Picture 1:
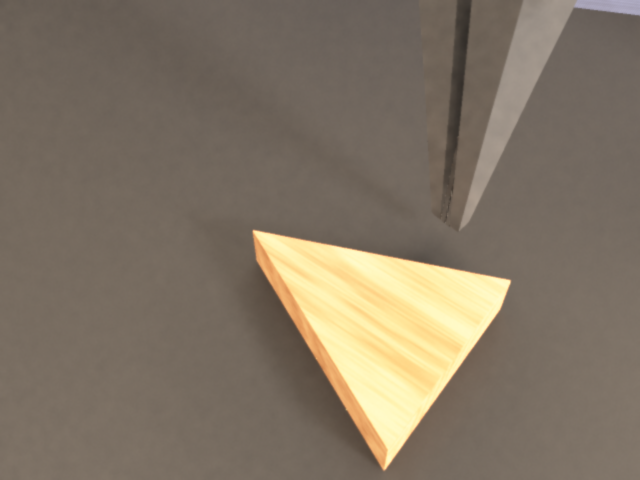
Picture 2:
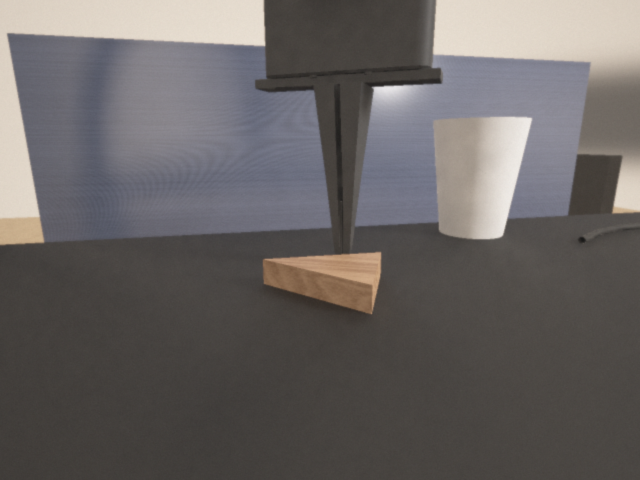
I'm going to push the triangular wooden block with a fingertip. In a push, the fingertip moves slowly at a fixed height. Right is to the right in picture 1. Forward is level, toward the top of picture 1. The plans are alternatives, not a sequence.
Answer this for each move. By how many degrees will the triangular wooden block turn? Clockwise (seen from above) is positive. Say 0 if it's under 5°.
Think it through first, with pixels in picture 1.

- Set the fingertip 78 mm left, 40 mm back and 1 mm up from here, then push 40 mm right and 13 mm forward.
Center of mass: (379, 326)
Path: (181, 332) to (325, 291)
Looking along the push, its line passes 14 mm left of the center of mass.
Pushing on the left turns it clockwise.
Answer: 15

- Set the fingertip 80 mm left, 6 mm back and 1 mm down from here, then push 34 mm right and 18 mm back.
Center of mass: (379, 326)
Path: (189, 238) to (298, 287)
The line of the push goes through the center of mass.
The fingertip meets that side 57° from head-on, so it slides along it, and the force ends up left of the center of mass.
That turns it clockwise.
Answer: 13
